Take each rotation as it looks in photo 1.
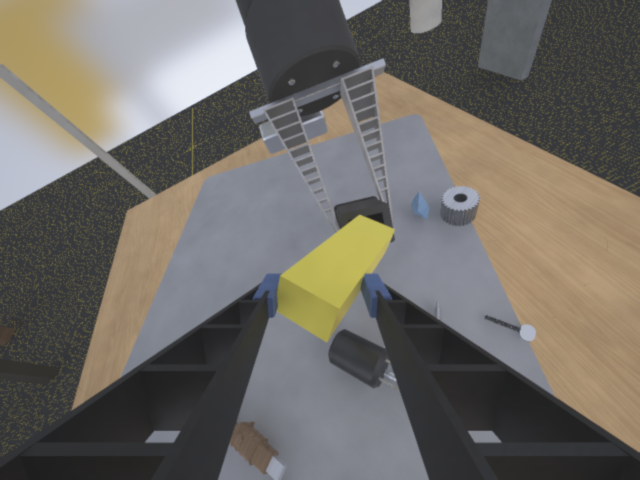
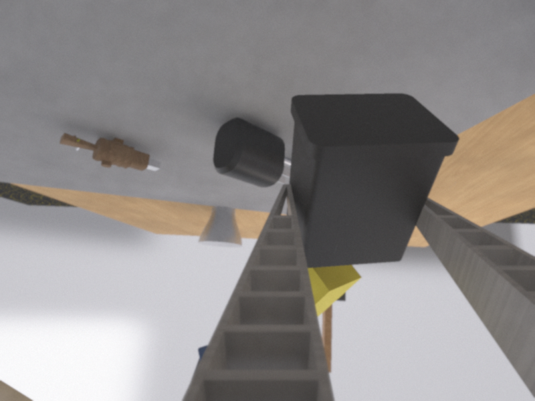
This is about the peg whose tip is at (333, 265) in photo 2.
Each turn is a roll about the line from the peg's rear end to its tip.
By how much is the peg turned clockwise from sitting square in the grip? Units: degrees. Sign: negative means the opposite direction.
15
